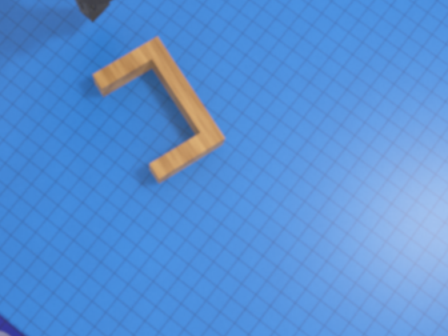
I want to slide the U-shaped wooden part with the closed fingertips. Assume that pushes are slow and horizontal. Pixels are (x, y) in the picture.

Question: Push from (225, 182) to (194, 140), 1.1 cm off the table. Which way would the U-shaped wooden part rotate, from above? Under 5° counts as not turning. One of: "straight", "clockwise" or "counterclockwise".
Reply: straight
